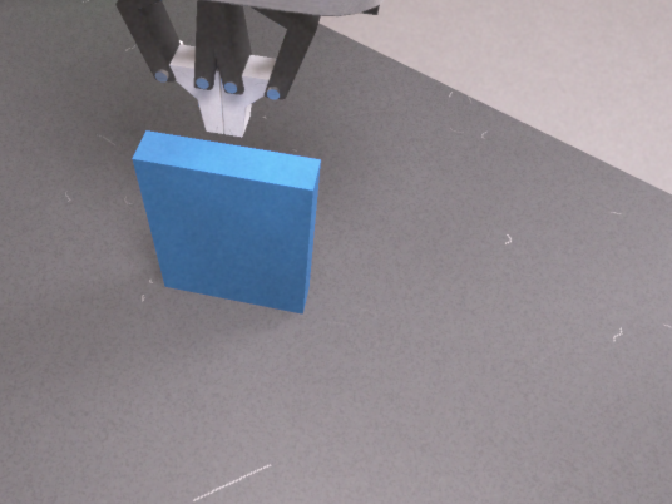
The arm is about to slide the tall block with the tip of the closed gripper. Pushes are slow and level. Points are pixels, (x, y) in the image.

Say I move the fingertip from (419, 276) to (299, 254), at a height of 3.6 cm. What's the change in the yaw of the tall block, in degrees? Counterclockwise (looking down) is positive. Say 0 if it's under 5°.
0
